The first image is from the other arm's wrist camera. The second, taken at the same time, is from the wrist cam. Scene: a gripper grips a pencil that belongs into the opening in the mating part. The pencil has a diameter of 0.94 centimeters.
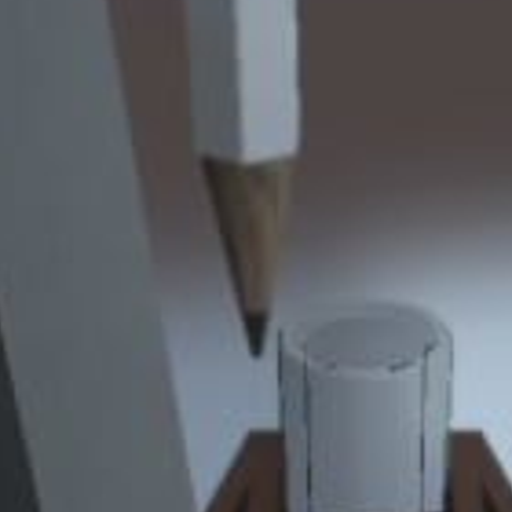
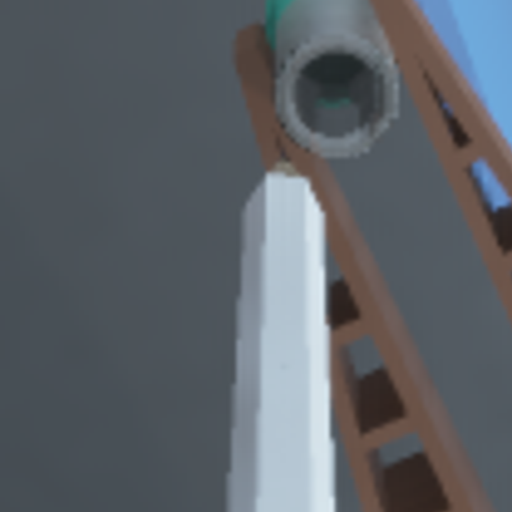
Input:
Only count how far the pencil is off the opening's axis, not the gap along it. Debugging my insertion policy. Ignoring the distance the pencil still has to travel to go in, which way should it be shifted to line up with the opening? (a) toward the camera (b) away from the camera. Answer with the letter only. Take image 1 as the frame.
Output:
b
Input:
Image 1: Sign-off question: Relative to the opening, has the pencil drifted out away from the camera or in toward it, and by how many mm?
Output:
In toward the camera, 4.1 mm
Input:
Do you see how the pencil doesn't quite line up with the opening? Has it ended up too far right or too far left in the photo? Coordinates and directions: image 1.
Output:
It's ended up too far left.
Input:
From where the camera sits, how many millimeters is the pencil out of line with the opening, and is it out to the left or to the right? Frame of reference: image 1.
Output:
9.8 mm, to the left
